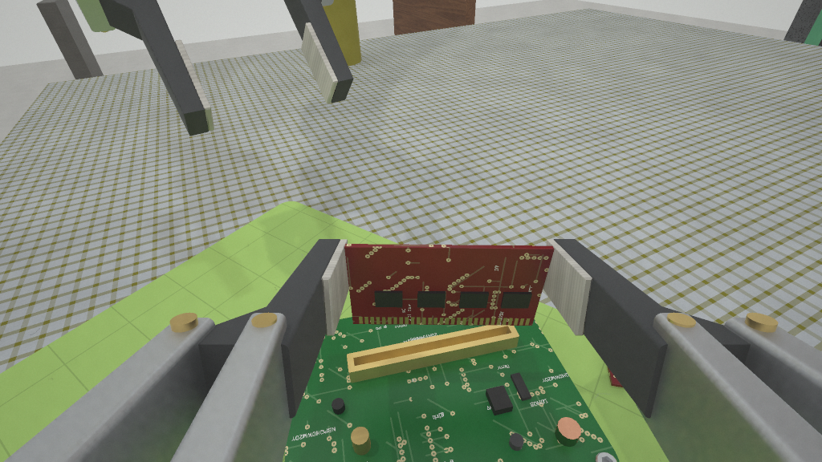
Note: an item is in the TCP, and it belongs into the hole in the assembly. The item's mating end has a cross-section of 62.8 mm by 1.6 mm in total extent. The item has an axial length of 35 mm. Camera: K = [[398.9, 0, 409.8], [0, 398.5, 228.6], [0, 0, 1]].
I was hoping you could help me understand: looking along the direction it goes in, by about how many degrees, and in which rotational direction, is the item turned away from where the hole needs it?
13° clockwise
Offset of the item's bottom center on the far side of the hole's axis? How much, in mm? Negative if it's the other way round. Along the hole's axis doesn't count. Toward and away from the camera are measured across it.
-8
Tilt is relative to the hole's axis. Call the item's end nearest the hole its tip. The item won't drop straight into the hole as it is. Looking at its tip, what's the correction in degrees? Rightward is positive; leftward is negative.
+2°
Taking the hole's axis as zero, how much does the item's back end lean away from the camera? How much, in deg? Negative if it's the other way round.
1
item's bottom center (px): (442, 323)
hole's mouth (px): (434, 345)
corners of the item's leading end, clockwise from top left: (356, 320), (527, 322), (529, 325), (356, 324)
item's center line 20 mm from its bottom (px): (446, 282)
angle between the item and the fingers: 72 degrees
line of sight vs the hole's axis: 37 degrees
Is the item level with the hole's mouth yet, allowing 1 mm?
no
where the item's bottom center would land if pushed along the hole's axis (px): (441, 362)
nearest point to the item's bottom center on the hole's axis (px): (434, 306)
